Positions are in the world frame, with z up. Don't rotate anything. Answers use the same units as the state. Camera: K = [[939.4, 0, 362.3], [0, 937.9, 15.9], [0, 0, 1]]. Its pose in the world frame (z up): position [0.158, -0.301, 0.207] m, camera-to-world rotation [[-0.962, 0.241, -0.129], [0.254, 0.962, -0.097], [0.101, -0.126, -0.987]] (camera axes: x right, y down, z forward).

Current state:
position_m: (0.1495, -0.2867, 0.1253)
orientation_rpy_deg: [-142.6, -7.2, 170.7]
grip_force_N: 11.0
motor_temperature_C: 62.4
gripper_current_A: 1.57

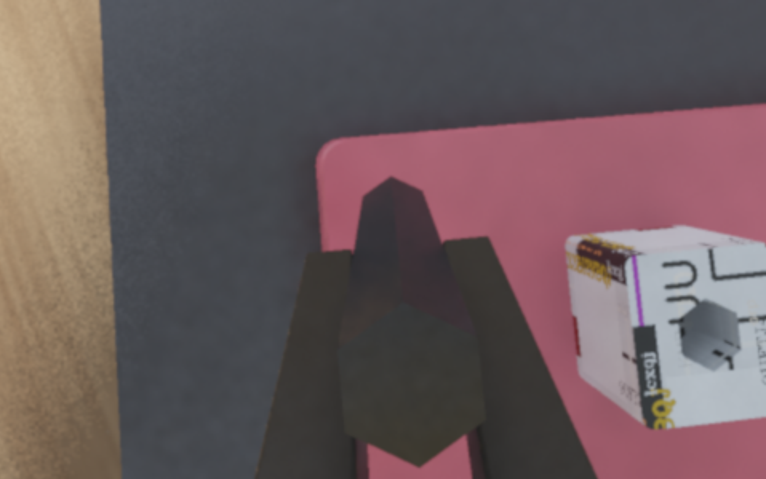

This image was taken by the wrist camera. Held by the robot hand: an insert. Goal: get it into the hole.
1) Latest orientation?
[-142.6, -7.2, 170.7]

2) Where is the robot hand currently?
(0.1495, -0.2867, 0.1253)
